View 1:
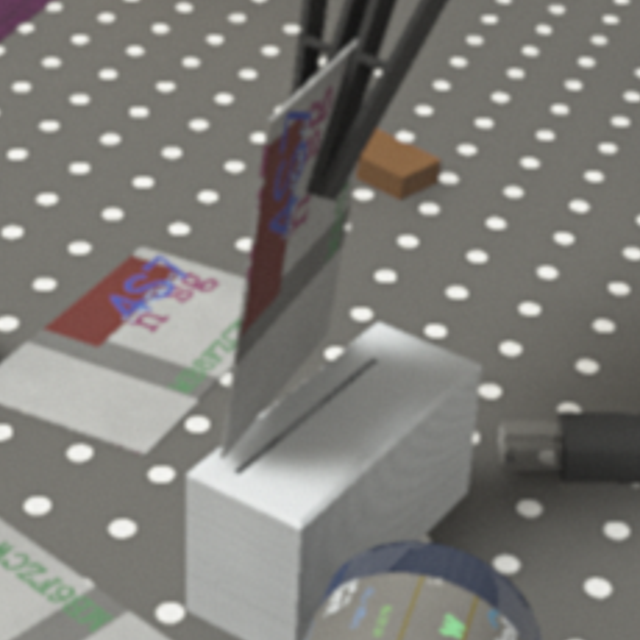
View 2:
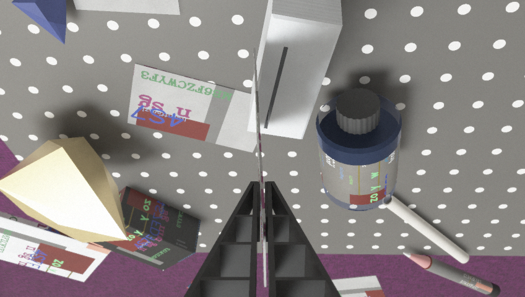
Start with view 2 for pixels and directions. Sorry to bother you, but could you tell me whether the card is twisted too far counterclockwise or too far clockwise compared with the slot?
Counterclockwise

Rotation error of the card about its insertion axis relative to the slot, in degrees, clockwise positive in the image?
-10

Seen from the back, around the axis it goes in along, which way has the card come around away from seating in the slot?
Counterclockwise

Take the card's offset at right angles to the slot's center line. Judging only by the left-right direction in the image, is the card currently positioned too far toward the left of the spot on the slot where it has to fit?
Yes

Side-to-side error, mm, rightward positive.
-9.1 mm

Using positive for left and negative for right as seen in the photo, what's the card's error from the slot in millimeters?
+9.1 mm

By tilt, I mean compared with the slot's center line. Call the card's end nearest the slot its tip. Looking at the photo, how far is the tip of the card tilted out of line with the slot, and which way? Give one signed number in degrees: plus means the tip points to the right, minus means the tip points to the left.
-6°

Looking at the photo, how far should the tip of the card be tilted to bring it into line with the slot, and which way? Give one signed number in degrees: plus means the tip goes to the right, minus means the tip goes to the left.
6°
